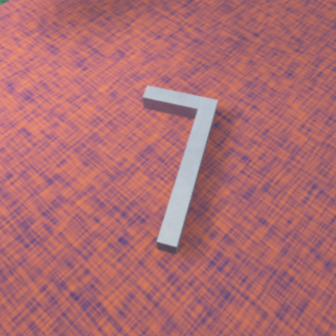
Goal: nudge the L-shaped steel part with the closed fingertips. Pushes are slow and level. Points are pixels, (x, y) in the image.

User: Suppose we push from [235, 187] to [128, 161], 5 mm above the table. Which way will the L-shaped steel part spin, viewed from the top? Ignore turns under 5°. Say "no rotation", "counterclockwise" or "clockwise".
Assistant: clockwise
